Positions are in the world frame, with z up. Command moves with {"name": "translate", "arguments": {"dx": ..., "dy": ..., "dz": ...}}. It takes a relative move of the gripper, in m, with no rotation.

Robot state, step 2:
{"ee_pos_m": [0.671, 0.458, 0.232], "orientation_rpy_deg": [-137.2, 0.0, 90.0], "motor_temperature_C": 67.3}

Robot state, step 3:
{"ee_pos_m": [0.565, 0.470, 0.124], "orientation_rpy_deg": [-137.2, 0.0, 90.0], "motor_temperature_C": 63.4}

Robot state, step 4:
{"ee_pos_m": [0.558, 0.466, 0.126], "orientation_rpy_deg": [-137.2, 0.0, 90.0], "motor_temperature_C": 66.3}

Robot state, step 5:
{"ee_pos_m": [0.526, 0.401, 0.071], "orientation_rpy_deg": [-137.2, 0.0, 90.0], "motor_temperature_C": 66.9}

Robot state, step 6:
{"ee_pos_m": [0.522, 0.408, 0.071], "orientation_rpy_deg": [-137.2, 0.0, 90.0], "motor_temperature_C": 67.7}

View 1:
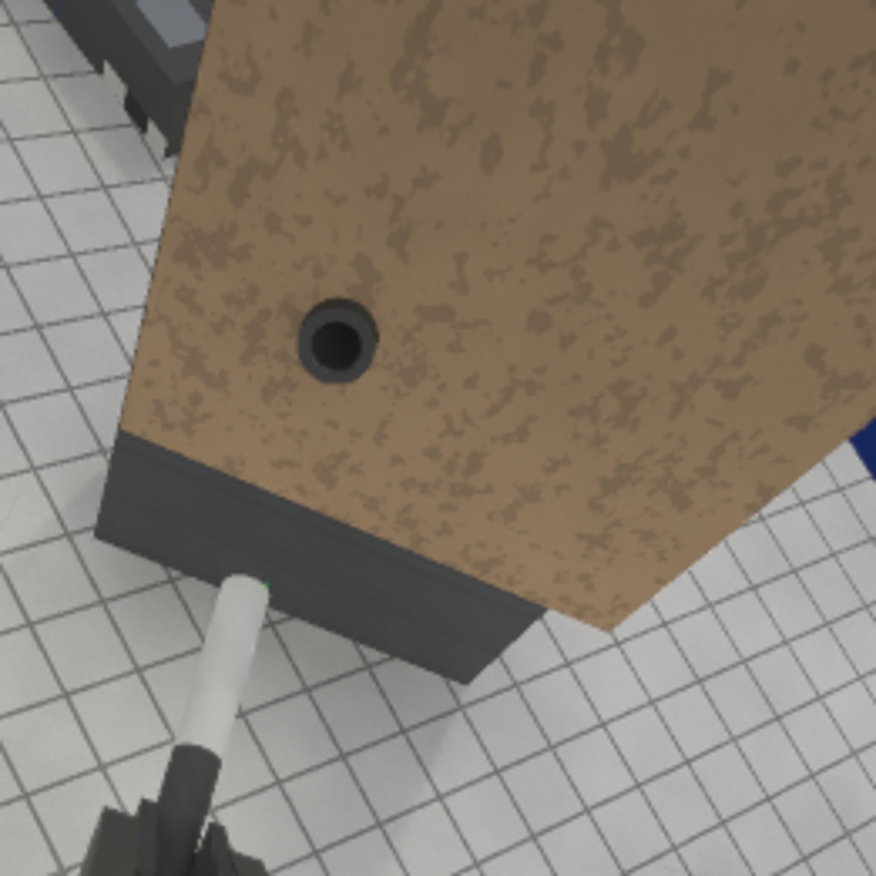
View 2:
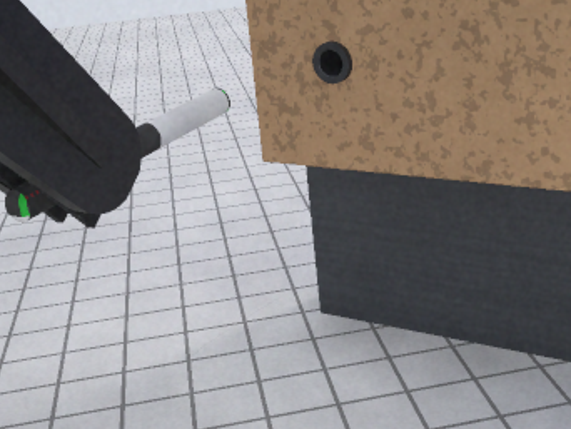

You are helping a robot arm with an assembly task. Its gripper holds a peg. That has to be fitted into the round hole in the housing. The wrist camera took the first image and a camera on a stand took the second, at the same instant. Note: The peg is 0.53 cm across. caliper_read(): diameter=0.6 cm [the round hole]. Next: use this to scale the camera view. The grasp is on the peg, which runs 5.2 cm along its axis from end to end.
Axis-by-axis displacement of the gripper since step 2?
[-0.149, -0.050, -0.161]
